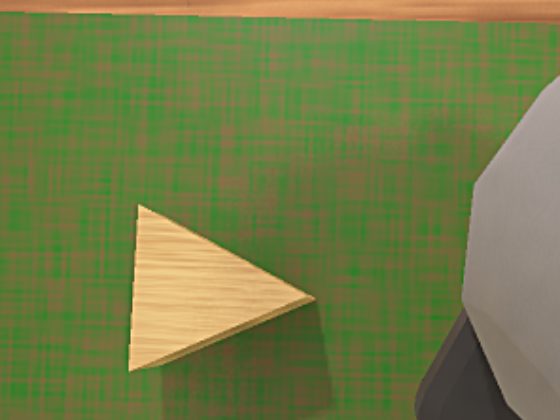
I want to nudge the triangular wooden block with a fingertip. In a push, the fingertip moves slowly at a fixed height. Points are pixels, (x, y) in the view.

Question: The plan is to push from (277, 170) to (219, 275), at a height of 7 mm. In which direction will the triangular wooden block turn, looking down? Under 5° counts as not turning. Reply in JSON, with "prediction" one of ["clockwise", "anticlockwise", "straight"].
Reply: {"prediction": "straight"}
